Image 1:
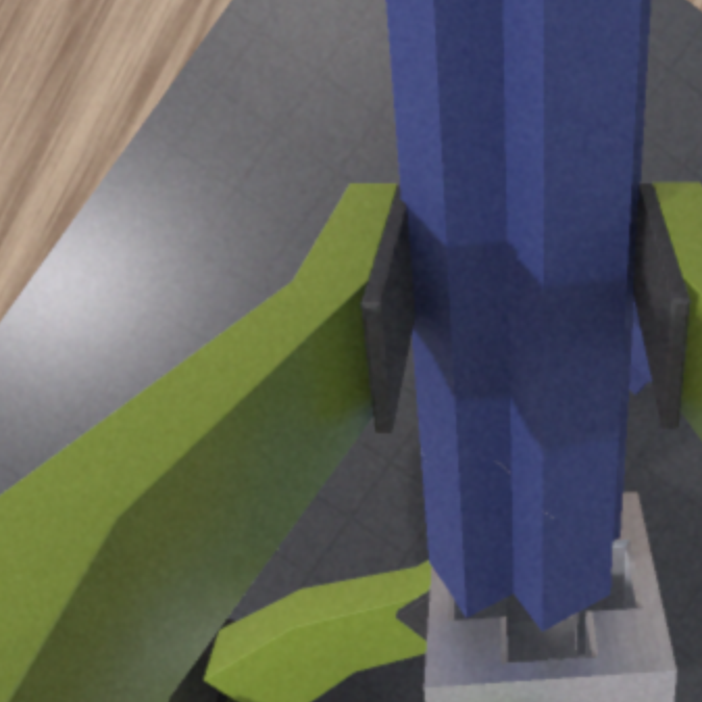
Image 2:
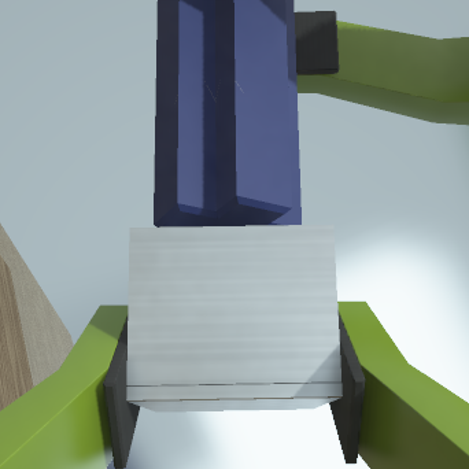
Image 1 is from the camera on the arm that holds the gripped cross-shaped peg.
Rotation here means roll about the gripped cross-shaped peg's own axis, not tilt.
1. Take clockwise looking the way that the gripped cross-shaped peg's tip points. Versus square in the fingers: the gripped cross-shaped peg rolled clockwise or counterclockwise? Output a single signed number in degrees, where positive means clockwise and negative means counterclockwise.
-32
